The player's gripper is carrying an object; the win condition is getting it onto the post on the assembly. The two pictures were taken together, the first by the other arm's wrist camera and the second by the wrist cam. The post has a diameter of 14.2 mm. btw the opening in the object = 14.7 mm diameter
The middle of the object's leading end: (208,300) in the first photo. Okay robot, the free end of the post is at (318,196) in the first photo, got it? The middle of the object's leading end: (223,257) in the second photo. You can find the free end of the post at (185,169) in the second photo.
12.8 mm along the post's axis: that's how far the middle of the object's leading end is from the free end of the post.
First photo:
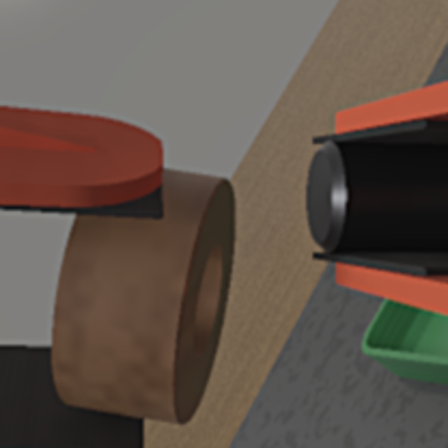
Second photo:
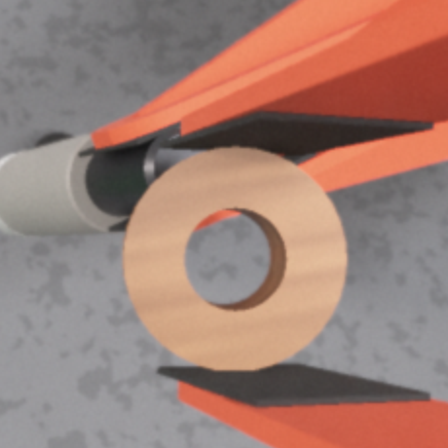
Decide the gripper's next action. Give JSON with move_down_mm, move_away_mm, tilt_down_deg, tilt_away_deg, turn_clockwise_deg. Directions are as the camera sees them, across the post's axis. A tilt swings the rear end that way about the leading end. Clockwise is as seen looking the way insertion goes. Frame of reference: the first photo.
{"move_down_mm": -13.2, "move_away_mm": -6.4, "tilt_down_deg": 9, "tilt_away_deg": -22, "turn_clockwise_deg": 0}
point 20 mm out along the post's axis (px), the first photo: (160,194)
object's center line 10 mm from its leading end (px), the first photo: (133,287)
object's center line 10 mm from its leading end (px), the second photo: (231,258)
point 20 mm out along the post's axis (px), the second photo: (247,159)
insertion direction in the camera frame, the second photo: [-0.44, 0.00, 0.90]
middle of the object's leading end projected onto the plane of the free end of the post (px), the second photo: (185,256)
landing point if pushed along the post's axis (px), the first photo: (304,299)

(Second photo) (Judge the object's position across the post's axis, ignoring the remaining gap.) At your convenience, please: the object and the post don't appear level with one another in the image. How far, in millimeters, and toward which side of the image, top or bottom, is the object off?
Toward the bottom, 14.6 mm
